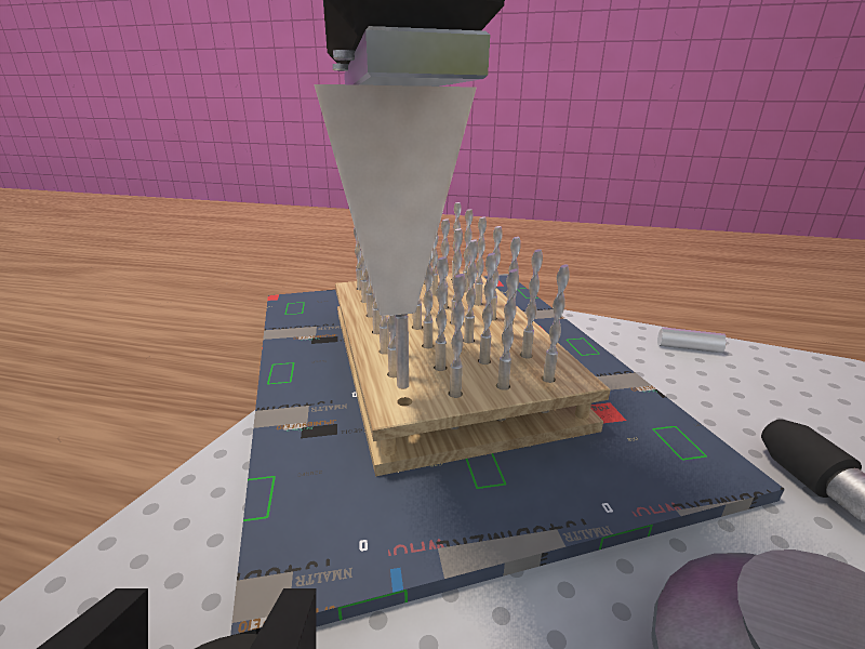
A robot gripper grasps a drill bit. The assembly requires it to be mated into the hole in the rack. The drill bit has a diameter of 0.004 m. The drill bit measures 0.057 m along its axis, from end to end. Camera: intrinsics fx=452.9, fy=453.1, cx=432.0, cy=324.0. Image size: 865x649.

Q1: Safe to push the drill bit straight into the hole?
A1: Yes. It's lined up and straight, so slide it straight in.

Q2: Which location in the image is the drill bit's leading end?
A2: [403, 386]

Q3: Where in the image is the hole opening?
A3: [404, 401]

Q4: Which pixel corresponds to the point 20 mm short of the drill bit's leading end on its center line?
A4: [401, 331]

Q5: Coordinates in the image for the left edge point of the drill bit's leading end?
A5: [397, 386]

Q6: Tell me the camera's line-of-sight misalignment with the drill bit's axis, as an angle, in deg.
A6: 56°

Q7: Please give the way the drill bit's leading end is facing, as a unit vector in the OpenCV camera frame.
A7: [-0.01, 0.90, 0.44]

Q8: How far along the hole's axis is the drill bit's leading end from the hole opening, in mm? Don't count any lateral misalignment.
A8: 6.1 mm

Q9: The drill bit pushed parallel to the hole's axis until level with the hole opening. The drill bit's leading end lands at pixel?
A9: [403, 401]
